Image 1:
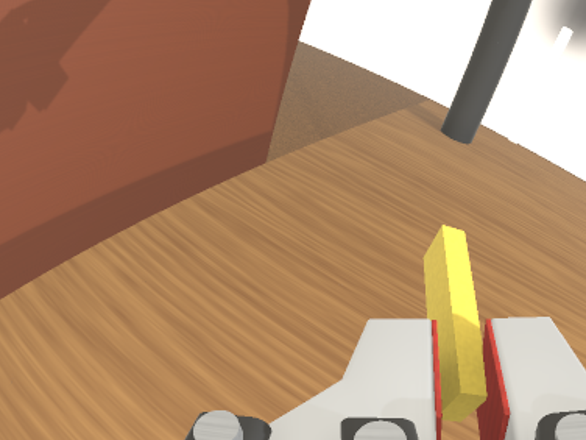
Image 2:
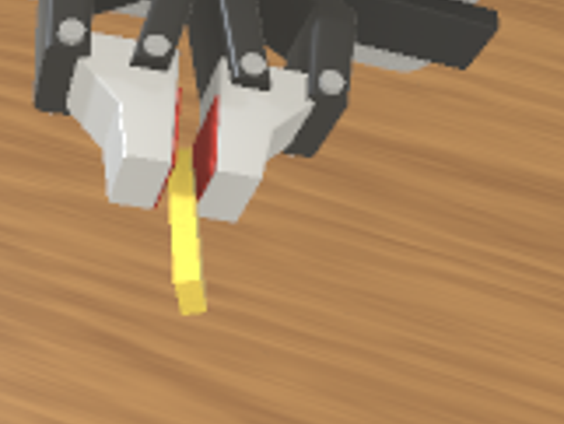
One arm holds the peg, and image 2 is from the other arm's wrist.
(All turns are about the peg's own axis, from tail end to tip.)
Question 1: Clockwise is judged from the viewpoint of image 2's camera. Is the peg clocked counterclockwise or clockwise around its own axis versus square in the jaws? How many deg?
22 degrees counterclockwise
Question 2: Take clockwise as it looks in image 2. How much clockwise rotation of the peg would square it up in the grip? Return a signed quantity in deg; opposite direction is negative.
+22
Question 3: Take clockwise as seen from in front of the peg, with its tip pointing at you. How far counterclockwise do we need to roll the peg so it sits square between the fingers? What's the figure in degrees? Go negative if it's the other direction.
-22
